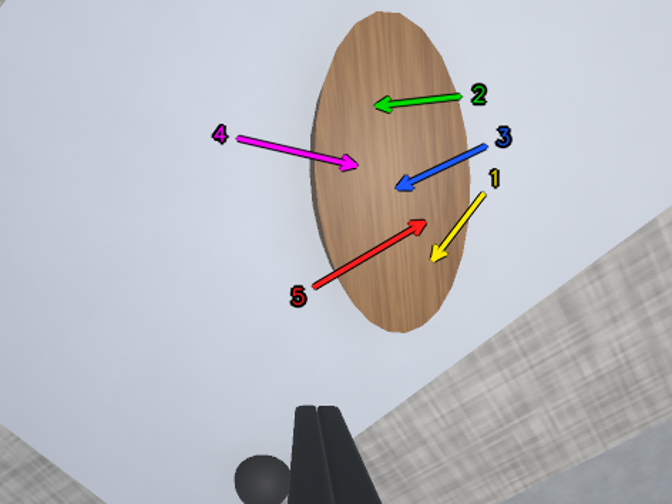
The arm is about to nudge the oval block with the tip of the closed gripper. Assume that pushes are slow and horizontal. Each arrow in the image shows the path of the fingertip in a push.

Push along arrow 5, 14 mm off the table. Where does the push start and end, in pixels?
From (314, 286) to (423, 222)

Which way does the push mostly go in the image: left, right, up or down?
right

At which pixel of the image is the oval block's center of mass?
(383, 192)

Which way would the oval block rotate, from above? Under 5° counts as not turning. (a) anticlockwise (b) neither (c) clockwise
a
